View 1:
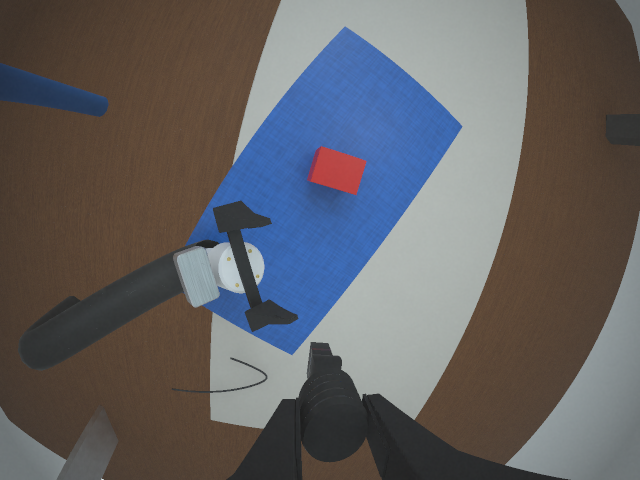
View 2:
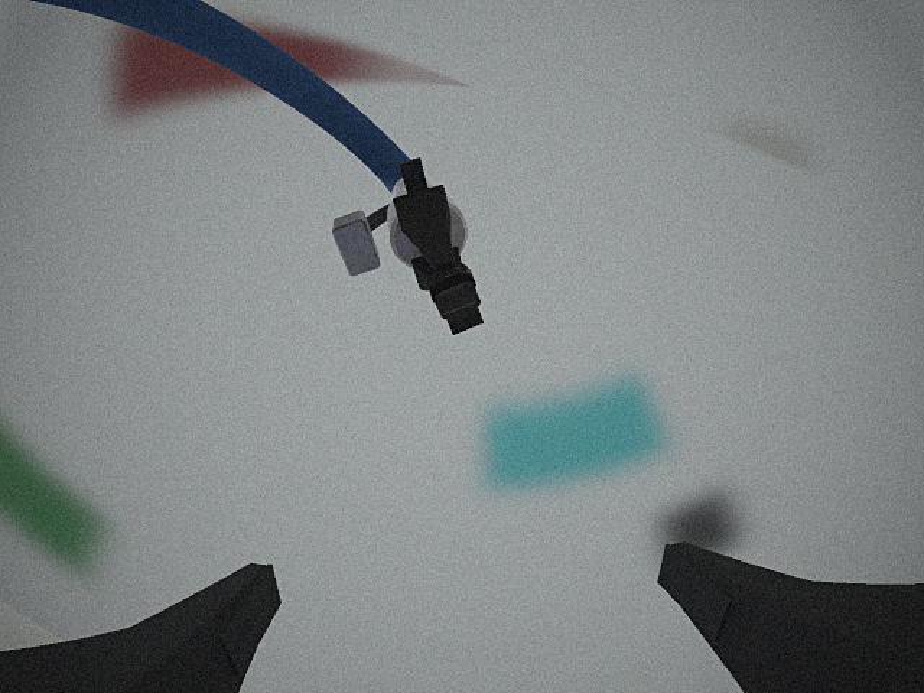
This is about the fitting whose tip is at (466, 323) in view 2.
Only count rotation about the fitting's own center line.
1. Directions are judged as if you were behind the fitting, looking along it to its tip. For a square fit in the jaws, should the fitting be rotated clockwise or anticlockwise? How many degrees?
anticlockwise, 7.3°
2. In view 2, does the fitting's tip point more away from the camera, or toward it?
toward
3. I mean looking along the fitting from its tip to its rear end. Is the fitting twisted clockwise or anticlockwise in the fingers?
anticlockwise
